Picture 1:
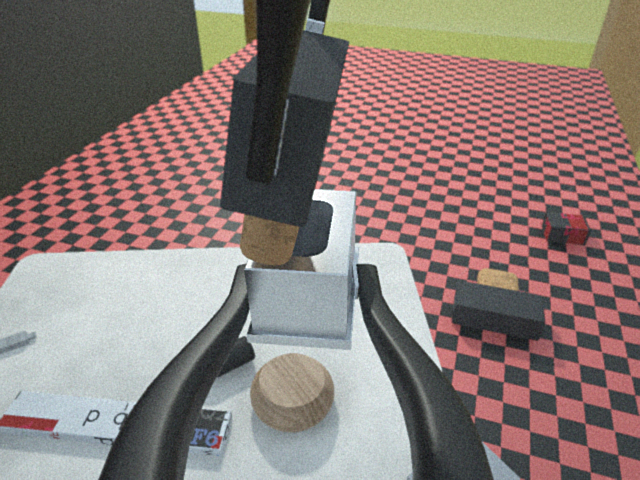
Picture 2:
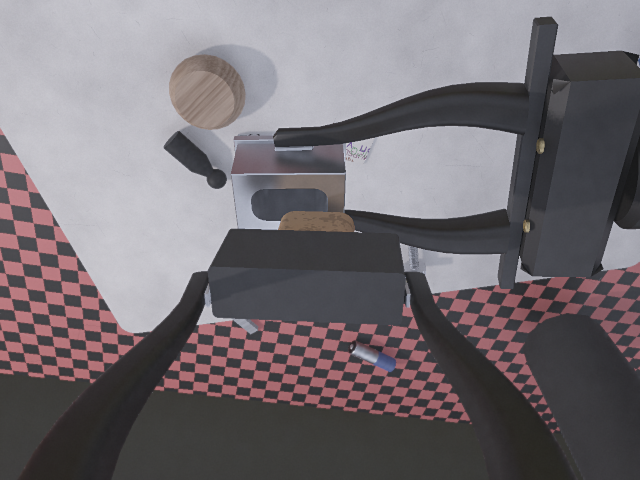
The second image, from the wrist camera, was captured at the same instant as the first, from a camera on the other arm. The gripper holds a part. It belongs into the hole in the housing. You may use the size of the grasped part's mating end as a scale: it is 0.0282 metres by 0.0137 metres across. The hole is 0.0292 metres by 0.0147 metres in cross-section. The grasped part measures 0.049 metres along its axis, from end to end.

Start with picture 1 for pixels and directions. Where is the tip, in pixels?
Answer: [271, 235]

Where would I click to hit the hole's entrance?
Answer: [306, 225]

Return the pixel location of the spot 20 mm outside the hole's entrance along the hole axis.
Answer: [303, 165]

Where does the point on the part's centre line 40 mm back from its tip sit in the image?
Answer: [296, 94]

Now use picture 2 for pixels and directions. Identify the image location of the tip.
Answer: [317, 227]

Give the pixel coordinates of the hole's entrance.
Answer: [289, 205]

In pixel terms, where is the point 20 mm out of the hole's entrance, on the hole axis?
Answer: [288, 237]

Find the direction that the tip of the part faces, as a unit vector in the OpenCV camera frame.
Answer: [0.07, -0.45, 0.89]

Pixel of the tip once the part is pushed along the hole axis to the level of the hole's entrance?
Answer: [317, 221]

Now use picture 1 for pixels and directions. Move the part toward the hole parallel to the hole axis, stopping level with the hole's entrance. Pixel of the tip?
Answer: [272, 245]

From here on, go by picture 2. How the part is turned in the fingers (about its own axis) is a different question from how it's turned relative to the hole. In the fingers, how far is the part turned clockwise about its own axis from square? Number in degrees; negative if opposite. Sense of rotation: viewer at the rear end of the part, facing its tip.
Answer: 0

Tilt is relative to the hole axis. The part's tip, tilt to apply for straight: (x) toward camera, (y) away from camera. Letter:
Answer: x

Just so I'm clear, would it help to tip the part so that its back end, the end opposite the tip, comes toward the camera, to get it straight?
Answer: No

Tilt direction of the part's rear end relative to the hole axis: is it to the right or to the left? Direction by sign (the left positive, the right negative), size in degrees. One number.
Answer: +5

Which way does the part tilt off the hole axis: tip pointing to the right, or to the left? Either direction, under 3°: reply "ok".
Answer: right

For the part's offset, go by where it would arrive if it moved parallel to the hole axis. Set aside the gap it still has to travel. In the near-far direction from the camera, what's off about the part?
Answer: It's too far from the camera.

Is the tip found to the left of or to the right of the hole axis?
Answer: right

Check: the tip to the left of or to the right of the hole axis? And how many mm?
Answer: right, 11 mm
